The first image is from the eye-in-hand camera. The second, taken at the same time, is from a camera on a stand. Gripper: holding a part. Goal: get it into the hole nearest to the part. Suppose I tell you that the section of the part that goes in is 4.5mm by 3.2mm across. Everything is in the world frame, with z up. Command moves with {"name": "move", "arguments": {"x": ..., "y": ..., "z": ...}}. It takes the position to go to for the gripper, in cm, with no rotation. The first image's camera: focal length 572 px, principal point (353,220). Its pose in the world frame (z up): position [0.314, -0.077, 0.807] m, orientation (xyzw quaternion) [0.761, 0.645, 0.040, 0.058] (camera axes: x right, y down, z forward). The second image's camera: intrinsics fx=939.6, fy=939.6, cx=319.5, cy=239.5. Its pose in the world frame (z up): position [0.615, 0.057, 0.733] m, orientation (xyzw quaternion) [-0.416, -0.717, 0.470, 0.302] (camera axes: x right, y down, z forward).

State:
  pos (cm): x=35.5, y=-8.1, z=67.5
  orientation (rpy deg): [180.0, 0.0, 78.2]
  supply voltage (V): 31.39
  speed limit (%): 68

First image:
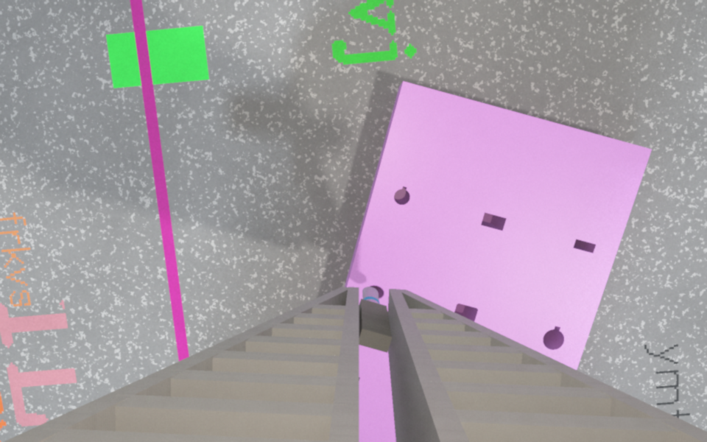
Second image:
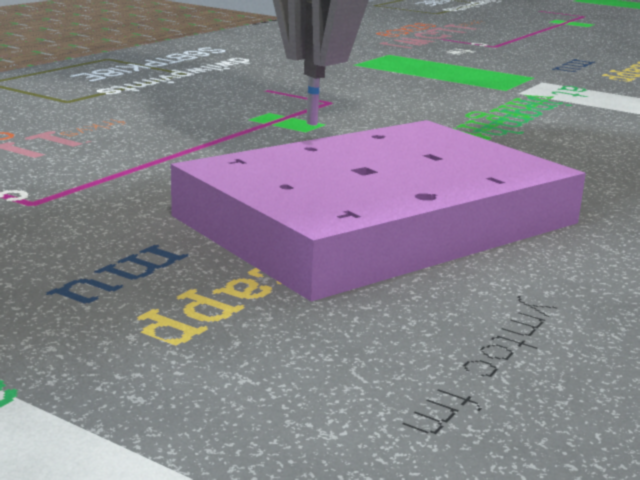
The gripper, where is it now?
x=35.5, y=-8.1, z=67.5

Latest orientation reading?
[180.0, 0.0, 78.2]
